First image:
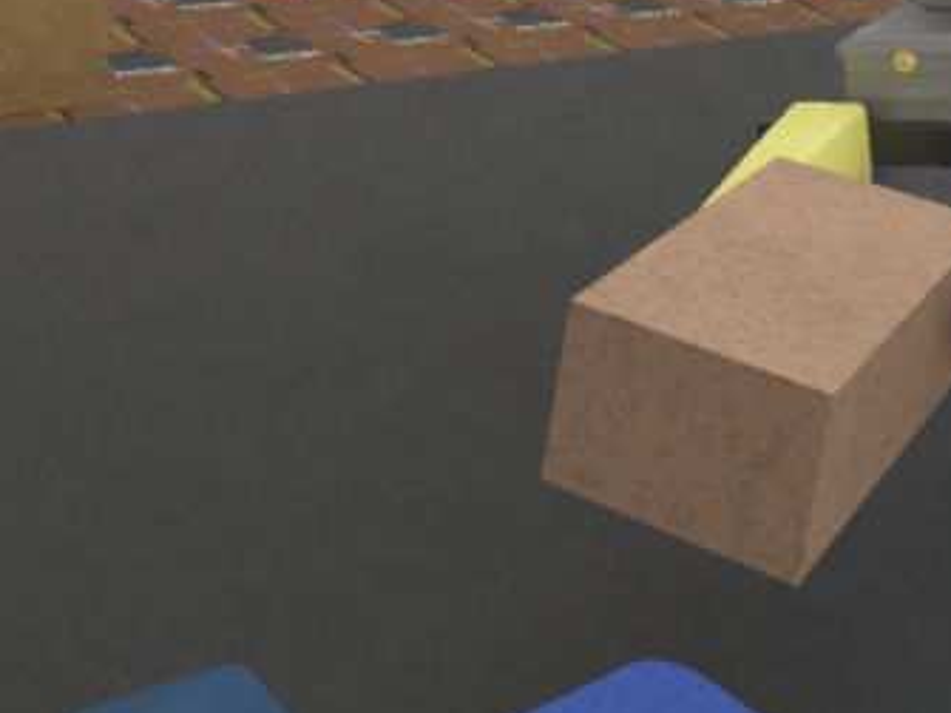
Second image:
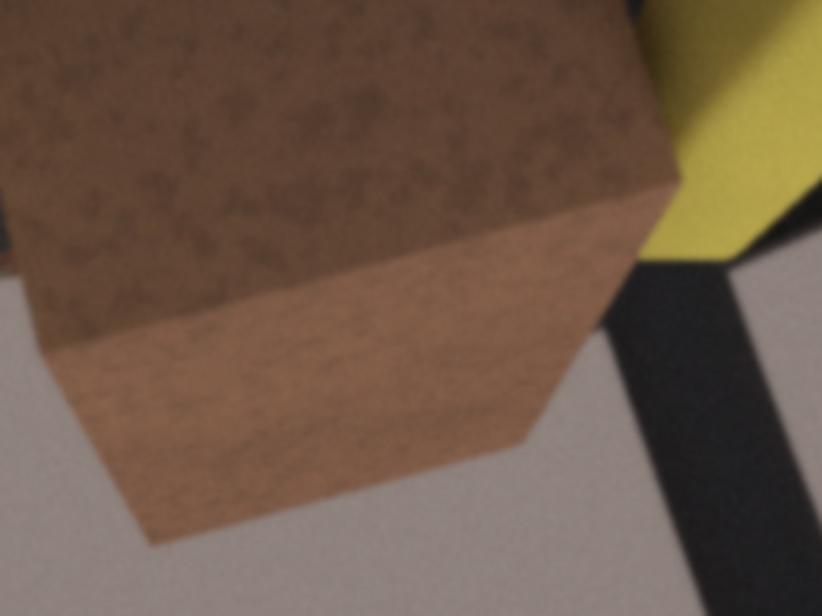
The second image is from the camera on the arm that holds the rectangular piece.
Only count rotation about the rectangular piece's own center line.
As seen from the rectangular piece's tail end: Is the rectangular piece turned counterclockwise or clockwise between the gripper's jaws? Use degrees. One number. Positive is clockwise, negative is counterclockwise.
-16
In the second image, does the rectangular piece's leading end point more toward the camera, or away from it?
Away
